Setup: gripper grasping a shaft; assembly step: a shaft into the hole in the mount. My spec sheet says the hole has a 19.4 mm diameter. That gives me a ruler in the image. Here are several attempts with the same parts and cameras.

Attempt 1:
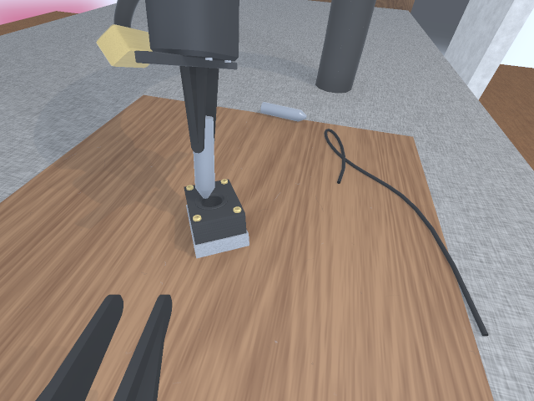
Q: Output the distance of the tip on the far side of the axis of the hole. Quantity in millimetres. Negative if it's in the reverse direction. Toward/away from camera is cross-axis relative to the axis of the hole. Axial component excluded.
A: 3.5
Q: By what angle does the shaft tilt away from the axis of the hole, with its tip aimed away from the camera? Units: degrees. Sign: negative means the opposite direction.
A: -7
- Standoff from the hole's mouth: 1.0 mm

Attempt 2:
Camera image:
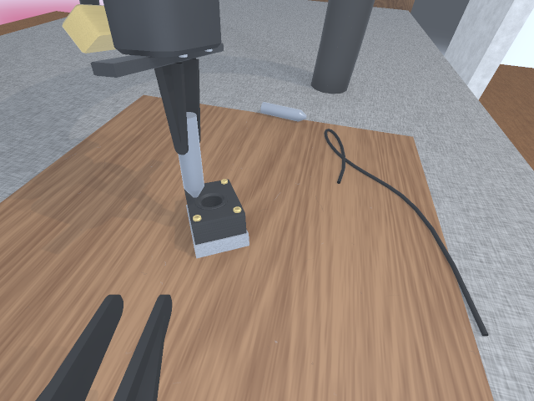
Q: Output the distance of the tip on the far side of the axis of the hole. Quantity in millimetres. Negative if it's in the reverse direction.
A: -2.0
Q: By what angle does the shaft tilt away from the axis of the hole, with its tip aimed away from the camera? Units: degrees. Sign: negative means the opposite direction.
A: 1
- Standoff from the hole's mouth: 7.3 mm

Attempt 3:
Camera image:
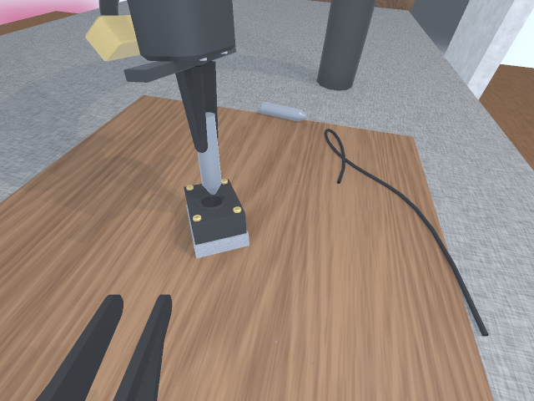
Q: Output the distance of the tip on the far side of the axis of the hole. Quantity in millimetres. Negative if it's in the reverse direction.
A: 4.6
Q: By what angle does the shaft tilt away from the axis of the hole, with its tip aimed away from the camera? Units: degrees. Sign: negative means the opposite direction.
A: -1
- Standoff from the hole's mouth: 3.6 mm

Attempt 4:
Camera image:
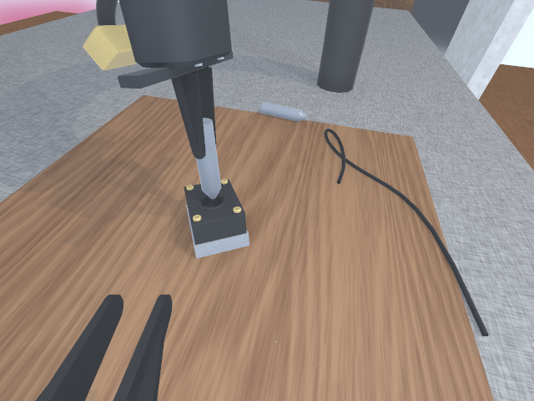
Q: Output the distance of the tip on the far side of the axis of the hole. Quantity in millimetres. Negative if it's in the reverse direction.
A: 2.8
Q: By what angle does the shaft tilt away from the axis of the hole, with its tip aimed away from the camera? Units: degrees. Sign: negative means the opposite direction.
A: 1
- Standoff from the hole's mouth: 0.2 mm

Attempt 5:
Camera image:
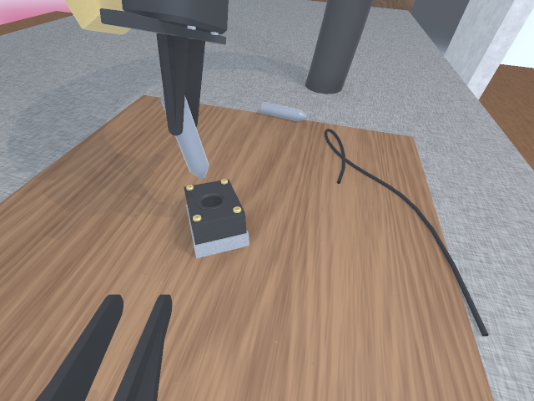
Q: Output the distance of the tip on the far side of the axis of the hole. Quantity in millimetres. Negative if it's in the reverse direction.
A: 4.3
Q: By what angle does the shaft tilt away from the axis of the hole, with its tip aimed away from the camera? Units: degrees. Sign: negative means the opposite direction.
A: 4
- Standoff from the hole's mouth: 21.0 mm

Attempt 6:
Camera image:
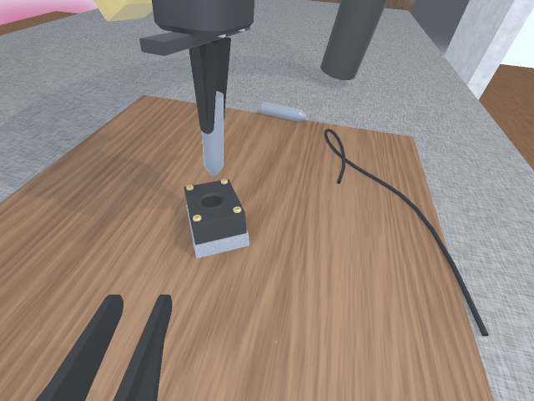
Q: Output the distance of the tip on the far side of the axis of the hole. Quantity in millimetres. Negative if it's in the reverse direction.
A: 8.9
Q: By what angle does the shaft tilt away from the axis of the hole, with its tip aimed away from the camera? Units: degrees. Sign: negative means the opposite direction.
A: 6
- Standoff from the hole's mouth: 20.0 mm

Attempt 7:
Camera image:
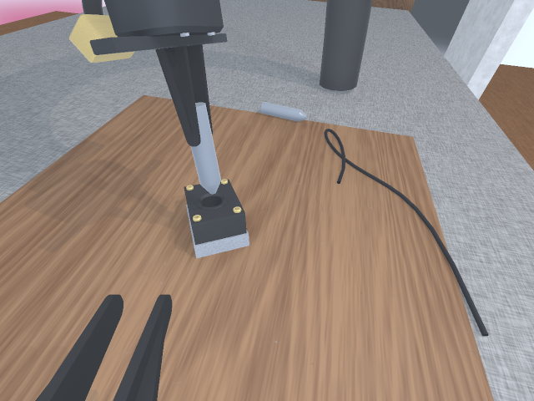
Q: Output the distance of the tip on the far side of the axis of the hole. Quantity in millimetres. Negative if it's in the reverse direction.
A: -14.5
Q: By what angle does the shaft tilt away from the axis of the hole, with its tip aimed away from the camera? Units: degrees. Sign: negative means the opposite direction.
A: -4
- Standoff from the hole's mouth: 15.5 mm

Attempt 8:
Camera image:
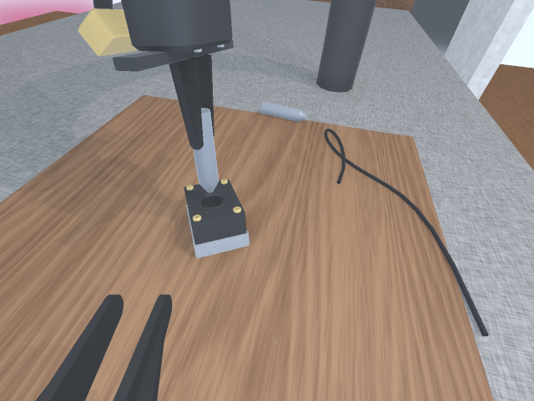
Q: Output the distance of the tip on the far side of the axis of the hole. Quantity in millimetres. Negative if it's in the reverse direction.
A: 0.0
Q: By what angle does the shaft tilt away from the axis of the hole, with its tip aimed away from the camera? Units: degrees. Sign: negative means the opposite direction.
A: 0
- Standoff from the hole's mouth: 8.5 mm
